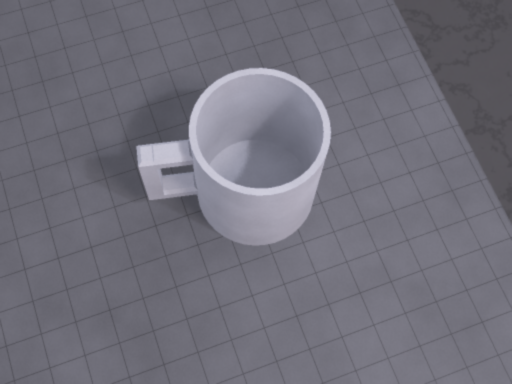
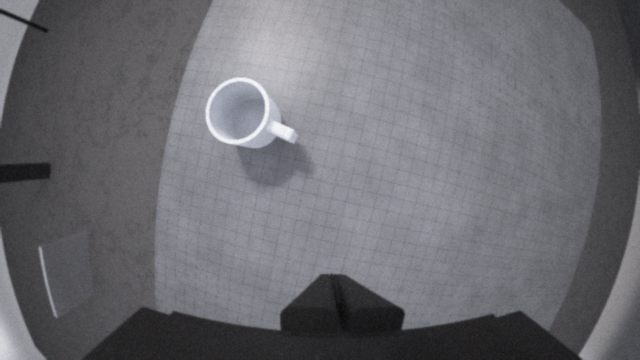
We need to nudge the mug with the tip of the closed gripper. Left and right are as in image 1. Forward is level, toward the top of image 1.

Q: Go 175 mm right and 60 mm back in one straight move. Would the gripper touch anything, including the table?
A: No
